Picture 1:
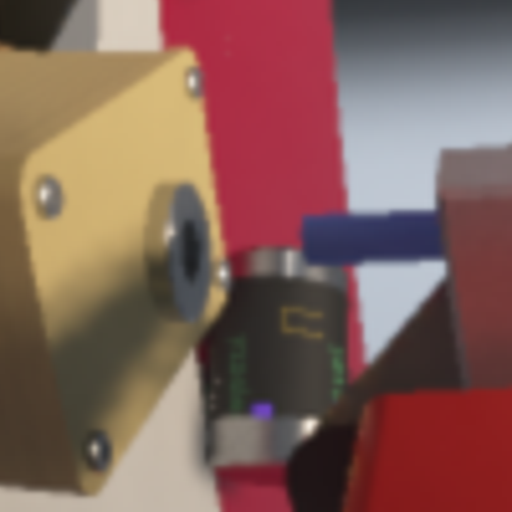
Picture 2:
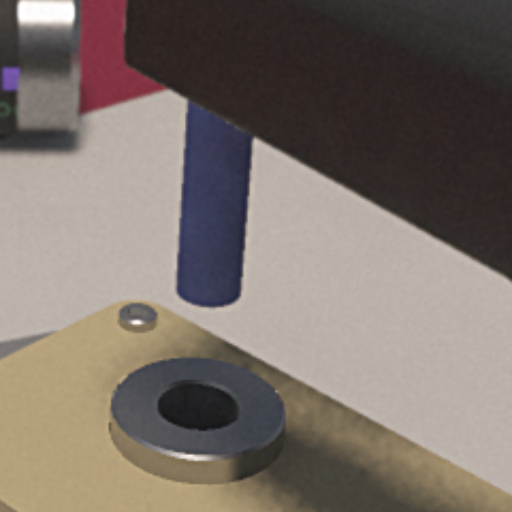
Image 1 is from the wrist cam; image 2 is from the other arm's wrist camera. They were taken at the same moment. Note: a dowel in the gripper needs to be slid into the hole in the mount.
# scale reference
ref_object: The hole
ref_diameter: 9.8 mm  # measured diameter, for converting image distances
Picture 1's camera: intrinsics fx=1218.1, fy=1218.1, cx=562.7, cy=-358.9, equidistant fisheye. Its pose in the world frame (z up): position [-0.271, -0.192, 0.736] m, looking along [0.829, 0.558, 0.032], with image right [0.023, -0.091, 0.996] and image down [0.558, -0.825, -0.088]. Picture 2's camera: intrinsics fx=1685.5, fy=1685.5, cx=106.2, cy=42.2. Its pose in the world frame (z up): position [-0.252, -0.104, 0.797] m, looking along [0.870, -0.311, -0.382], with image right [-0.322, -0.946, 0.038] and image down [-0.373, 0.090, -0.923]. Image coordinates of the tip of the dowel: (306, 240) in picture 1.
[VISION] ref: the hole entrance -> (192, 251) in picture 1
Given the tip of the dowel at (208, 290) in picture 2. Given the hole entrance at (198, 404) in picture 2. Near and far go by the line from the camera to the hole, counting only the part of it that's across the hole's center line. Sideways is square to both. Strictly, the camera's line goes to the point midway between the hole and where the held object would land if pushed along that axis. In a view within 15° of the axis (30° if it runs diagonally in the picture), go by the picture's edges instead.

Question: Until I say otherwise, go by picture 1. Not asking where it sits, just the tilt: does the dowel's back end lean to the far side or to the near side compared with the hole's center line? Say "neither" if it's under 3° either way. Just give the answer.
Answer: neither
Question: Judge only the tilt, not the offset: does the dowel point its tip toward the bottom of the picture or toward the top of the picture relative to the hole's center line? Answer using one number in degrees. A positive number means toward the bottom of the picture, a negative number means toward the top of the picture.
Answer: 0
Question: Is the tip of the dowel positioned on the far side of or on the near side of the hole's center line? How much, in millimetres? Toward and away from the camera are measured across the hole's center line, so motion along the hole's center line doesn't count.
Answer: 3.0 mm to the near side
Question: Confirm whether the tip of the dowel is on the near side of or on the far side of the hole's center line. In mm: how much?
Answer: 3.0 mm to the near side
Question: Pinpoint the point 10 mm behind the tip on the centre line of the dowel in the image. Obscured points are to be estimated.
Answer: (377, 238)
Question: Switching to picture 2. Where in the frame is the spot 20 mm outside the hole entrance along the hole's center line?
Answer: (208, 258)
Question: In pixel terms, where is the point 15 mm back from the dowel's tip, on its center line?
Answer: (216, 172)
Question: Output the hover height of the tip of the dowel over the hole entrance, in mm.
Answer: 17.8
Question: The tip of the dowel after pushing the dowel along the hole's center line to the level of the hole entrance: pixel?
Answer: (199, 420)
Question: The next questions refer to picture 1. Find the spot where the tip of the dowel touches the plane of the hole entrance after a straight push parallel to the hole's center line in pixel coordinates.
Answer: (185, 241)
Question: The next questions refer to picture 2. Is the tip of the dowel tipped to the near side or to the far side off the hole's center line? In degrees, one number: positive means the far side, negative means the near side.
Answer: 0
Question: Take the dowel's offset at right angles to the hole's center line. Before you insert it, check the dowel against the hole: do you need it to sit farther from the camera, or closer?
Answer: Farther
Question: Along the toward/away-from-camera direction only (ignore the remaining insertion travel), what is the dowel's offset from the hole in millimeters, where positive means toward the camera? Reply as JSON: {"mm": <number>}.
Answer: {"mm": 3.4}
